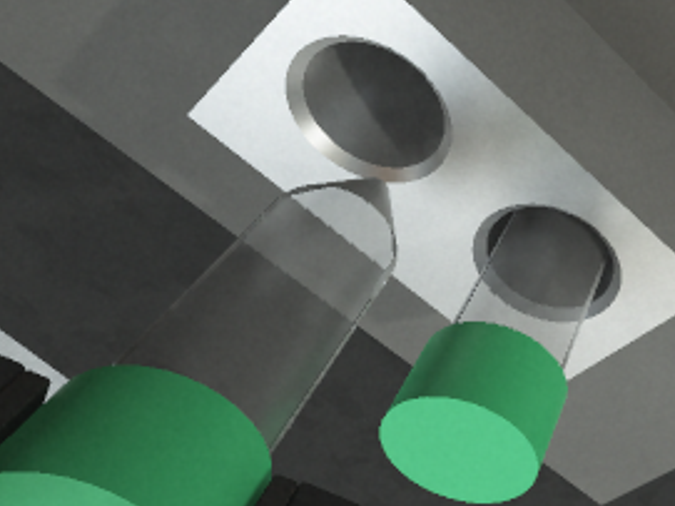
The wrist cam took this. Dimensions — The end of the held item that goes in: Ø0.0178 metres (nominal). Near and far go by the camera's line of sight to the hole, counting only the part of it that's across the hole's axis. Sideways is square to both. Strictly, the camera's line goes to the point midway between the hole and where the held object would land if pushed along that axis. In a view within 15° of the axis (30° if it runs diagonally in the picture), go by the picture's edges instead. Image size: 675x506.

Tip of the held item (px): [374, 189]
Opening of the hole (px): [369, 113]
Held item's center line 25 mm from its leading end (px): [304, 276]
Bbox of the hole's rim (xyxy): [297, 46, 440, 173]
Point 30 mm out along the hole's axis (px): [264, 230]
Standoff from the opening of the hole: 5 mm
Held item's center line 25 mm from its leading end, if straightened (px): [292, 295]
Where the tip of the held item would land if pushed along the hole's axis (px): [389, 170]
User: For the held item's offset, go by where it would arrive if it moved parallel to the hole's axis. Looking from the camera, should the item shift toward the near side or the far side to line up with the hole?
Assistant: Near side
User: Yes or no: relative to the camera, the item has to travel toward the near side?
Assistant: Yes
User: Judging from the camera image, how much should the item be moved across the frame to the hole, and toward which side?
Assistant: 7 mm toward the left
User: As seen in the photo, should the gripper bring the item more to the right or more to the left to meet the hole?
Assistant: It should bring it more to the left.
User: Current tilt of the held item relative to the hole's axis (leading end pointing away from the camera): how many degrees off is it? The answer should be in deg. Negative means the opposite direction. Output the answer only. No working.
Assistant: 9.1
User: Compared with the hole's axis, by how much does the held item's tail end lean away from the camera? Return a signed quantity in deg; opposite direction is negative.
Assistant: -9.1
